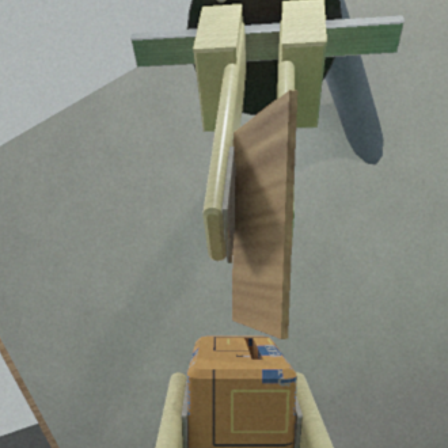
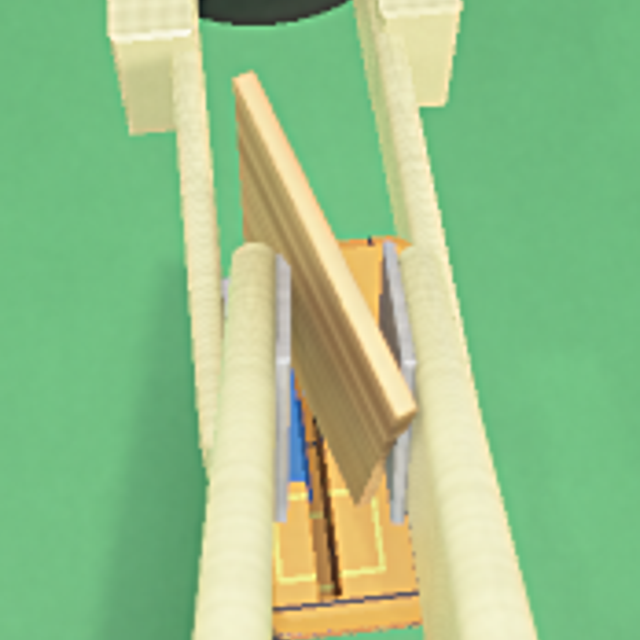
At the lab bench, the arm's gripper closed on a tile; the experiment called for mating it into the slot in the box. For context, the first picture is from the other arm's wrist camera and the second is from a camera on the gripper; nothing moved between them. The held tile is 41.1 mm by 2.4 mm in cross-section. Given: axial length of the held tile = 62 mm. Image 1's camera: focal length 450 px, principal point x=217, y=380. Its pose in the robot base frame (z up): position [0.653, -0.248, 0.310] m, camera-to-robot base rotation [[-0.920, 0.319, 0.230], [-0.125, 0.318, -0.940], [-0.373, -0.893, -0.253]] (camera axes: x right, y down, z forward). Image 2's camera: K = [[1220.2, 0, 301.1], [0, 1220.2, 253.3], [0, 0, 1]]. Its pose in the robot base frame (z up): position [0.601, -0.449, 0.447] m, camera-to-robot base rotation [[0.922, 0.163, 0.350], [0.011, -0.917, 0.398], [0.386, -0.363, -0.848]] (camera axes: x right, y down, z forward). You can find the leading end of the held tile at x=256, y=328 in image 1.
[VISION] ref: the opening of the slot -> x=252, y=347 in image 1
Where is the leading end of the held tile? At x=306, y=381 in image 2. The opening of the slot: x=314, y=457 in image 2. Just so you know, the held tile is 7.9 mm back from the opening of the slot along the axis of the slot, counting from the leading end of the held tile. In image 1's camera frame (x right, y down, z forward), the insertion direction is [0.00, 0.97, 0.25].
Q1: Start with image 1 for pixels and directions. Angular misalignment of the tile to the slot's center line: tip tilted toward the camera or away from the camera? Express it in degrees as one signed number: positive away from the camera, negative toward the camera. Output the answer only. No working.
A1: 0.5

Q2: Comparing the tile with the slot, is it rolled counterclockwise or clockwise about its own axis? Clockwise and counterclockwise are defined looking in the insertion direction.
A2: Counterclockwise

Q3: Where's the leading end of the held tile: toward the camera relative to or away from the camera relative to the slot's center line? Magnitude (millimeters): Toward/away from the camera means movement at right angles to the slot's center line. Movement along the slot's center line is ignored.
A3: Toward, 10.2 mm

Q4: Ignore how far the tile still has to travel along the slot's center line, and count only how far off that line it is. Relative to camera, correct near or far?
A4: Far

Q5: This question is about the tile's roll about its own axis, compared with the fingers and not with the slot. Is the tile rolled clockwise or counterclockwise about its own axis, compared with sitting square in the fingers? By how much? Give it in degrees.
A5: Counterclockwise, 24.7°
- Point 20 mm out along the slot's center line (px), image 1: x=254, y=289
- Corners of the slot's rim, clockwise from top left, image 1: x=244, y=337, x=253, y=337, x=263, y=359, x=252, y=359
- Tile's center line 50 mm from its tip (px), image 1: x=260, y=160
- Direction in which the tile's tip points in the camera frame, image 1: [0.00, 0.96, 0.26]
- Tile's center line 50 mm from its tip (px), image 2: x=317, y=273
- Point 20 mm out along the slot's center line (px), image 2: x=318, y=432
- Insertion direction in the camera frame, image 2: [-0.02, 0.33, 0.94]
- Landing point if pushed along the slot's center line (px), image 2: x=305, y=393
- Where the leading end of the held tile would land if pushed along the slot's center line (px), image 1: x=256, y=352
